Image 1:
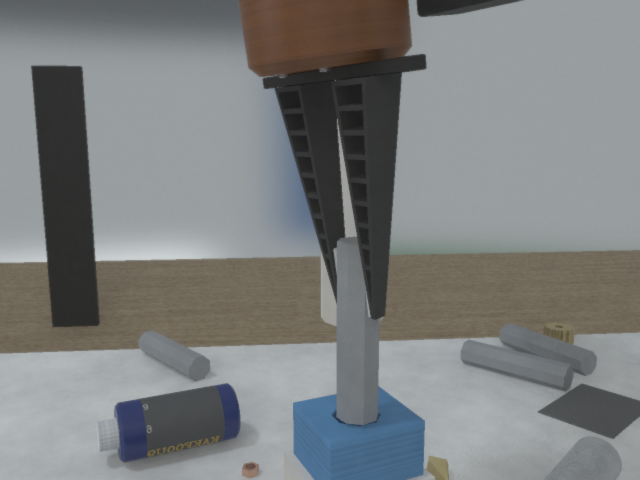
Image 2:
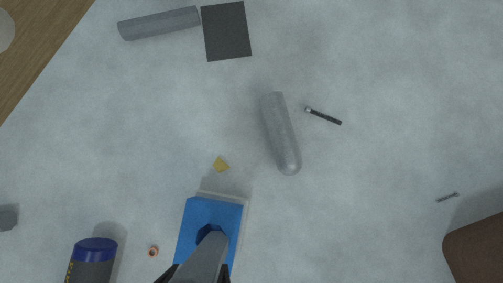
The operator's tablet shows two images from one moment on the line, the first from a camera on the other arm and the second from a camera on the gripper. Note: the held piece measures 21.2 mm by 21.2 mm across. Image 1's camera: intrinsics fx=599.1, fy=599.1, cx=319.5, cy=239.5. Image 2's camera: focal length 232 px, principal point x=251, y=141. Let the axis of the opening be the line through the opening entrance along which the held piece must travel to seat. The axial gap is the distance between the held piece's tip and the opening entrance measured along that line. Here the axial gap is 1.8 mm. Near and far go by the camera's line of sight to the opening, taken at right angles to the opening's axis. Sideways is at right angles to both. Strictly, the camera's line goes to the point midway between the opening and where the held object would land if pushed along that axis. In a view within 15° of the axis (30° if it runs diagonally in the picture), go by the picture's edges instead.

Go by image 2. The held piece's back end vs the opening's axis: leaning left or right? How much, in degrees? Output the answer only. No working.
0 degrees
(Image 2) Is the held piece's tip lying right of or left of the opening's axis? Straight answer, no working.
Right
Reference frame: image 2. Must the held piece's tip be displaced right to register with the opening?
No
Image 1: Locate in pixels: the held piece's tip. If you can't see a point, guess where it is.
x=357, y=415
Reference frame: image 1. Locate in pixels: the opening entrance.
x=356, y=414
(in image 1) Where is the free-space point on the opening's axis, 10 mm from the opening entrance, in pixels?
x=356, y=396
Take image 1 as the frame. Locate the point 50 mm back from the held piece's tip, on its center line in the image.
x=358, y=325
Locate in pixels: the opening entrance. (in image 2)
x=210, y=239
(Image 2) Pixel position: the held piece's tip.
x=215, y=244
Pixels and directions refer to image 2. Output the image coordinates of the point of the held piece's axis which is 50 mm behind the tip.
x=203, y=266
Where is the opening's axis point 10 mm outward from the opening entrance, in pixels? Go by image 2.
x=208, y=242
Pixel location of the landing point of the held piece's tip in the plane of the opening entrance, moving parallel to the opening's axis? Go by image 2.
x=216, y=243
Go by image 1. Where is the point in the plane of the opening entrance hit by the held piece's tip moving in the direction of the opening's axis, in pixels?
x=357, y=419
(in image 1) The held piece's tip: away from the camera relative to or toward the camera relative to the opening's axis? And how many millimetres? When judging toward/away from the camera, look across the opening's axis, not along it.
Toward, 6 mm
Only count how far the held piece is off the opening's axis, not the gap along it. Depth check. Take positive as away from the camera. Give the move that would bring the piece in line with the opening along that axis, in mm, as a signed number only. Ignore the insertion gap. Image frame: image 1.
+6
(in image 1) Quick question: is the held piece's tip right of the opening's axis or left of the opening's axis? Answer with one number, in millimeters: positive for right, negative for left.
1
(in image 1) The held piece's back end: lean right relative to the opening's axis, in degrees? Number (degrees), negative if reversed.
0
